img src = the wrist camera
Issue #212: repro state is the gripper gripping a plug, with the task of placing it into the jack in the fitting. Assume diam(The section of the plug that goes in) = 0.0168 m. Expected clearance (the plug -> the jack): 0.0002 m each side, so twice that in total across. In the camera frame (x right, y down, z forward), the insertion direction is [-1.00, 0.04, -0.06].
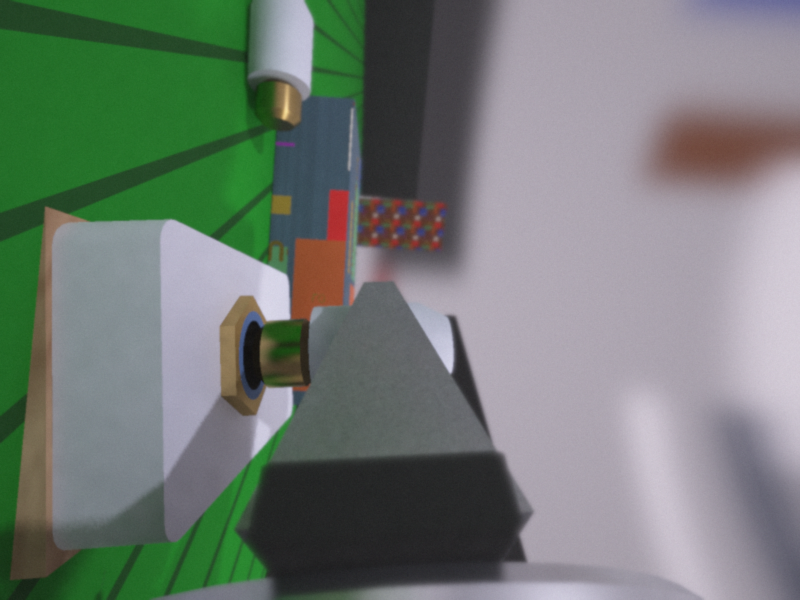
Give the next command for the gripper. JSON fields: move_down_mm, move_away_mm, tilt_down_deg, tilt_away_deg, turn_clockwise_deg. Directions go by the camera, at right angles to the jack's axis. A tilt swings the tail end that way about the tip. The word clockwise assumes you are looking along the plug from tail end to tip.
{"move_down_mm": 0.0, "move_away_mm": 0.0, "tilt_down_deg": 0, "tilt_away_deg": 0, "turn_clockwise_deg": 0}
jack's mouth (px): (254, 354)
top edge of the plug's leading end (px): (260, 330)
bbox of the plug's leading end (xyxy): [252, 330, 267, 378]
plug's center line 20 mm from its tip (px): (341, 350)
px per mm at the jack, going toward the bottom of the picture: 4.1
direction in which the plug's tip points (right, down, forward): [-1.00, 0.04, -0.05]
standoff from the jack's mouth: 1 mm
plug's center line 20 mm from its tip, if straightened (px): (341, 350)
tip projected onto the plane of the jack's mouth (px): (254, 354)
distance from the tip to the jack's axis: 0 mm
